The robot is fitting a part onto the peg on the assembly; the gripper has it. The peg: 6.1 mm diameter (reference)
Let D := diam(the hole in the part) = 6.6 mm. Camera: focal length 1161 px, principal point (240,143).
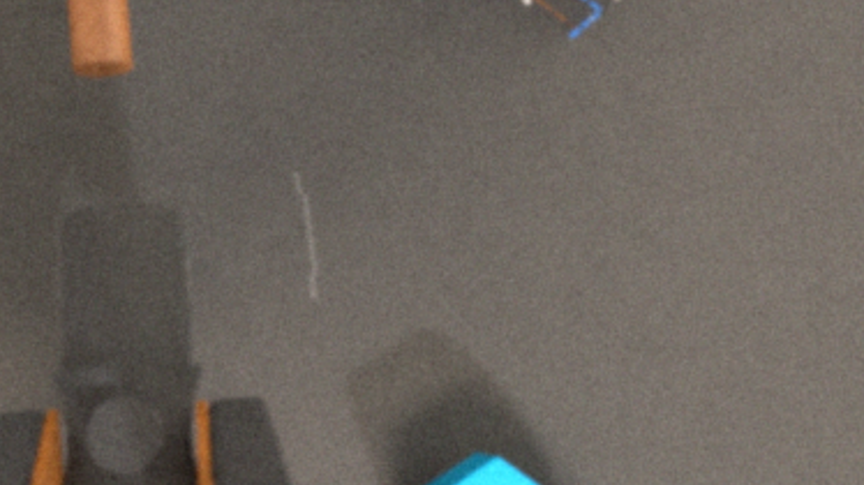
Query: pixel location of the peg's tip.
(103,69)

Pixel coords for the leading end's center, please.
(121,215)

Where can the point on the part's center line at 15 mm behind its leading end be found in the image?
(127,372)

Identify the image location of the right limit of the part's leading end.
(186,212)

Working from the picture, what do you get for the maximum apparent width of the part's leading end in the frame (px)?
130

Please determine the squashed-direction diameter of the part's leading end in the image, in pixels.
23

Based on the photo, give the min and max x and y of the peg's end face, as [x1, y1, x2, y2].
[73, 60, 132, 77]

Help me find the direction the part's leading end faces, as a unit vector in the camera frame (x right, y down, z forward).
[-0.06, -0.97, 0.23]

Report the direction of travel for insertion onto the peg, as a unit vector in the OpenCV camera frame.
[-0.10, -0.98, 0.19]

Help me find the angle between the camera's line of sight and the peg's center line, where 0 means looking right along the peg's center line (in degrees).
75

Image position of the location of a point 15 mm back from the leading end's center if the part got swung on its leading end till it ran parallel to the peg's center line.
(135,371)

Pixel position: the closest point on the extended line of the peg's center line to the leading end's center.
(116,222)

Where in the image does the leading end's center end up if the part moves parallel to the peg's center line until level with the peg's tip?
(108,56)

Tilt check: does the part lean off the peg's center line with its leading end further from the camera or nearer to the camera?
further

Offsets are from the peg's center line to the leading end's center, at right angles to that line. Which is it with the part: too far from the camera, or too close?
Too close to the camera, 4.6 mm.

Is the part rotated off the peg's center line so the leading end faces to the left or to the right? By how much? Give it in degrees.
3 degrees right
